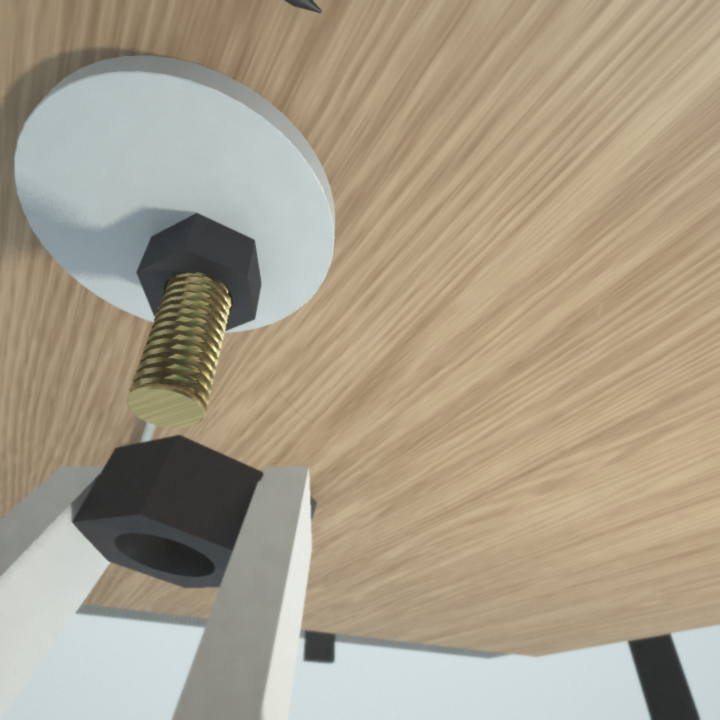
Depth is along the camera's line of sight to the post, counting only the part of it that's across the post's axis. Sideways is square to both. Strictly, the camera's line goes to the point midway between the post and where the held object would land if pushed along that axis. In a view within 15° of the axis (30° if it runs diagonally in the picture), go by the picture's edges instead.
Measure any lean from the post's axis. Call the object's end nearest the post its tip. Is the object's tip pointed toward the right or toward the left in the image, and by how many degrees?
Toward the right, 10°
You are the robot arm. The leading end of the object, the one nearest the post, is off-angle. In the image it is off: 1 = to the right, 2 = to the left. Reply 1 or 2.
1
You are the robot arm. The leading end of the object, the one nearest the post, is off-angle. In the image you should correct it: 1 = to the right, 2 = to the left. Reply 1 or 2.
2
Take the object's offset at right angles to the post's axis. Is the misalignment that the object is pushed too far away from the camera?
No
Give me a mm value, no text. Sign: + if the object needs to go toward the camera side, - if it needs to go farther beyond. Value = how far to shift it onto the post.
-8.0
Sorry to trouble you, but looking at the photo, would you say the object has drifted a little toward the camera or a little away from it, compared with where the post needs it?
toward
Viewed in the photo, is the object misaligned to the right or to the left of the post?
Right
